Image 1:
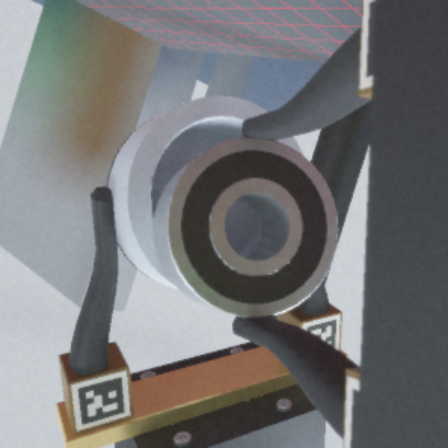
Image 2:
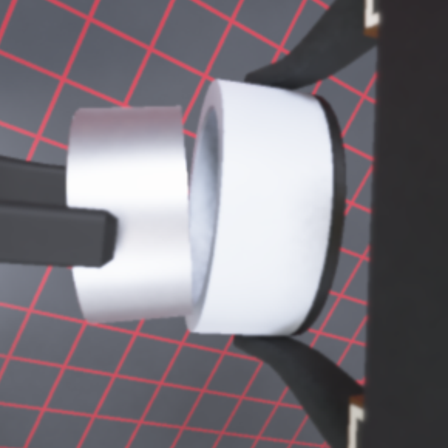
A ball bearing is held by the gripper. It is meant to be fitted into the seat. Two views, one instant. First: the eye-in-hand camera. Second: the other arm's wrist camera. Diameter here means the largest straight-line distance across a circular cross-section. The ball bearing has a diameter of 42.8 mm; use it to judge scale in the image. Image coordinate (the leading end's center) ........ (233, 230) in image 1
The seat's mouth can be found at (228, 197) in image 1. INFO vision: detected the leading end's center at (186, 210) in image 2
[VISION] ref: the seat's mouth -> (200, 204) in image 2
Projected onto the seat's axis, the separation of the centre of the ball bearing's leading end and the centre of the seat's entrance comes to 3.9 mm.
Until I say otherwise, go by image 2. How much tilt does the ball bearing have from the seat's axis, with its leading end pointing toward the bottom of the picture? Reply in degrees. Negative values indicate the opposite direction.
-8
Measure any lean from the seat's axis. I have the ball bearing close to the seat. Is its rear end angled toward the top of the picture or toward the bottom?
Bottom
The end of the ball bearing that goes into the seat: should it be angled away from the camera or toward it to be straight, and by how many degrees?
Away from the camera, 5°
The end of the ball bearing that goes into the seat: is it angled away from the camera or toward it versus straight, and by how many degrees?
Toward the camera, 5°
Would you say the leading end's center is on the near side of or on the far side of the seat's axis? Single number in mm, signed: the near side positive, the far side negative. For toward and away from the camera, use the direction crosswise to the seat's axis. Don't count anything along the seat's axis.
8.7
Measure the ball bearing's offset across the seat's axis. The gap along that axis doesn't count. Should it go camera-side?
No.
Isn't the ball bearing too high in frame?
No
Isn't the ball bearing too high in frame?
No
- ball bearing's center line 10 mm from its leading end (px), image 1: (245, 228)
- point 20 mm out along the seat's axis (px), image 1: (263, 195)
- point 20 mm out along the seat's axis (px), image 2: (107, 196)
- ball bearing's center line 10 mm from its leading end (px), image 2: (136, 213)
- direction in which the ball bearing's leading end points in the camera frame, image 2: [0.98, -0.05, 0.17]
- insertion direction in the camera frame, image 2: [0.96, 0.10, 0.26]
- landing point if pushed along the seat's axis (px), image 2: (204, 212)
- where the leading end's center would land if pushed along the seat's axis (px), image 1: (227, 229)
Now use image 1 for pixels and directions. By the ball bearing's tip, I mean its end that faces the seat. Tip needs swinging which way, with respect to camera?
Toward the camera.
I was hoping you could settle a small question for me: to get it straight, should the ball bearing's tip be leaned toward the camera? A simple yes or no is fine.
Yes
